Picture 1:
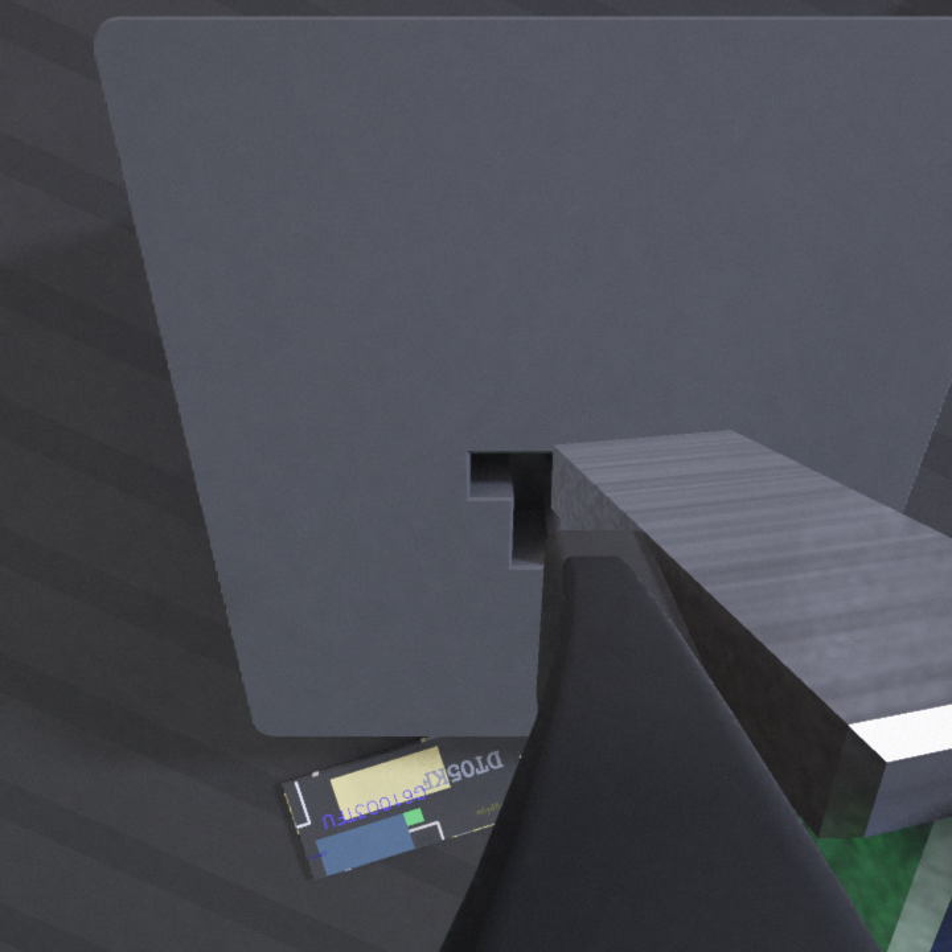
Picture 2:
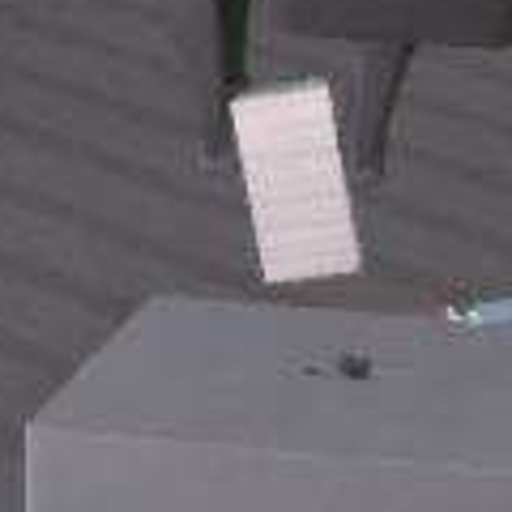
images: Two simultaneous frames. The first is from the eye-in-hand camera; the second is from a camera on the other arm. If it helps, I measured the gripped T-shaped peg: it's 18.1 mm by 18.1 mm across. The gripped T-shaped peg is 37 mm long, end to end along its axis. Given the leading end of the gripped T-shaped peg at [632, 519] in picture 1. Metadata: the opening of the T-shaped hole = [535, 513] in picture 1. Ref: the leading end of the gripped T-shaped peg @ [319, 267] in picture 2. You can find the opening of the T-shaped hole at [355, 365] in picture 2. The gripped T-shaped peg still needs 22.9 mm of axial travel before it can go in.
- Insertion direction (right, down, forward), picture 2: [-0.05, 0.97, 0.24]

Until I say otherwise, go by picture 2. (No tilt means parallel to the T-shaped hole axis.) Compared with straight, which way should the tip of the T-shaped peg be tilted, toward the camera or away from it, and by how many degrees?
Toward the camera, 5°

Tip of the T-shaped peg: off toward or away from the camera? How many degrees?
Away, 5°
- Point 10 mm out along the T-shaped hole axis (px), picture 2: [358, 318]

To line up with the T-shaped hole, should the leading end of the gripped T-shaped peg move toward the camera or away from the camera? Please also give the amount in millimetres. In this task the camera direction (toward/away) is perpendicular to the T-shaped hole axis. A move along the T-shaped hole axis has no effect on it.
Away, 12 mm

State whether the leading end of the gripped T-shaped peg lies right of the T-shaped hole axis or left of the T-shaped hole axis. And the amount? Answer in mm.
Left, 8 mm

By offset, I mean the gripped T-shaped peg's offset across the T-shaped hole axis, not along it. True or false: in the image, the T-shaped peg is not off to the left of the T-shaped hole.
False
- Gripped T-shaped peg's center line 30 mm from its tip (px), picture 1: [866, 741]
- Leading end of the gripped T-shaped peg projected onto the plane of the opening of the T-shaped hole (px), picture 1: [593, 430]
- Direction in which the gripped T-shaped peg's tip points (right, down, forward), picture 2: [0.17, 0.93, 0.31]
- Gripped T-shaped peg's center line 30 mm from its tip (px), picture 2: [291, 117]

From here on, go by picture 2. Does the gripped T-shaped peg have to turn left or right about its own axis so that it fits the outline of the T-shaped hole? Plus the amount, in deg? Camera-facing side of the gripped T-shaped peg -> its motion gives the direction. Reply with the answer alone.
0°
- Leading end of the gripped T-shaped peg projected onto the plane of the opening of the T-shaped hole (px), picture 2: [312, 379]
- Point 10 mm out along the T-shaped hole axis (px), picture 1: [542, 553]

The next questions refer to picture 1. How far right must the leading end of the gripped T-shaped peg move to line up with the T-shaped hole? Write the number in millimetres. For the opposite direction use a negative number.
-11

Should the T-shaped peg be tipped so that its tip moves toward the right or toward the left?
Its tip should move toward the right.

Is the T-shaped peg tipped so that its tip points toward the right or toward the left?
Its tip points toward the left.
